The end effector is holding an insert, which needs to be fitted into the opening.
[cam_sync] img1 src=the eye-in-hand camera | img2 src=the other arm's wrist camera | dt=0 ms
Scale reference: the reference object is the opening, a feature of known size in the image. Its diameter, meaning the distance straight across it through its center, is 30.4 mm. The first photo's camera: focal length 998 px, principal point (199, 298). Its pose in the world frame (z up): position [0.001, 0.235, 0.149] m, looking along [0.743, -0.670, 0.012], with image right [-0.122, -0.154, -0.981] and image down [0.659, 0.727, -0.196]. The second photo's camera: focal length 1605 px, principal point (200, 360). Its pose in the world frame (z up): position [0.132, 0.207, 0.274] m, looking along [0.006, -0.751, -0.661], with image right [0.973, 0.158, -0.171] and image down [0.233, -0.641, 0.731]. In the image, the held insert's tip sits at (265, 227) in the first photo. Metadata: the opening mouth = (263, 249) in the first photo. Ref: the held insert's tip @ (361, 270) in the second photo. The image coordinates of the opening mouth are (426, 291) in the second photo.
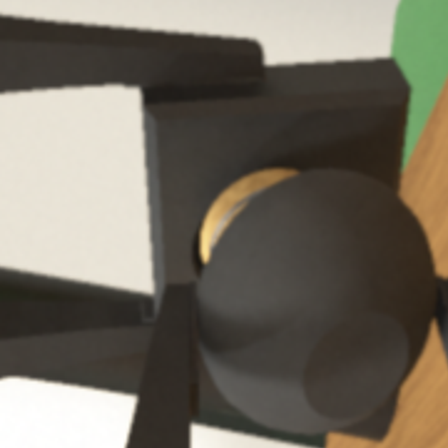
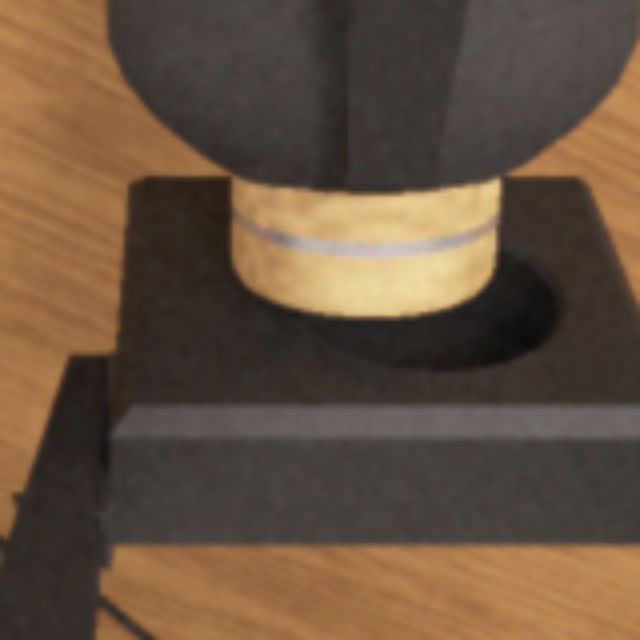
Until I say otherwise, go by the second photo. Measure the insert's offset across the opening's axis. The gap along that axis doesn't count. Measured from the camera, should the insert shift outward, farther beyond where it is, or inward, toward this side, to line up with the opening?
Outward
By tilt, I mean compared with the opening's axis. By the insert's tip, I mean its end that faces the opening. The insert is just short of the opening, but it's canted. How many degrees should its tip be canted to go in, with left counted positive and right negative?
+2.1°
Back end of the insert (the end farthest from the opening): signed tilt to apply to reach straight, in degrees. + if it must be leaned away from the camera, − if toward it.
-11.2°
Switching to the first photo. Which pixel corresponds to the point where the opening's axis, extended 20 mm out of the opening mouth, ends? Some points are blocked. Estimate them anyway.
(277, 304)
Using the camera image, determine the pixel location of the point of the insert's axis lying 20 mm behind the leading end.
(299, 280)
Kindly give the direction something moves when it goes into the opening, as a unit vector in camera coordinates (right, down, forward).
[-0.09, -0.61, 0.79]
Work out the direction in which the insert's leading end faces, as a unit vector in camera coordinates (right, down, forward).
[-0.29, -0.58, 0.77]
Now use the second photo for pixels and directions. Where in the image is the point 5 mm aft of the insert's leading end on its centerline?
(363, 228)
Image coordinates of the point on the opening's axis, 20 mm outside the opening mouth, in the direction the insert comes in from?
(441, 136)
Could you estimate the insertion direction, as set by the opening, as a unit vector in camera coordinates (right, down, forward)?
[0.00, 0.82, 0.57]
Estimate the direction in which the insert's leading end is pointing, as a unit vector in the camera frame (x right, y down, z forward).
[0.01, 0.92, 0.40]
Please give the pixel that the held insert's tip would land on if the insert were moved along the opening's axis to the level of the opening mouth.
(360, 291)
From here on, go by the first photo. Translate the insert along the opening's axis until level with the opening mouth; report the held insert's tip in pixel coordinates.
(263, 220)
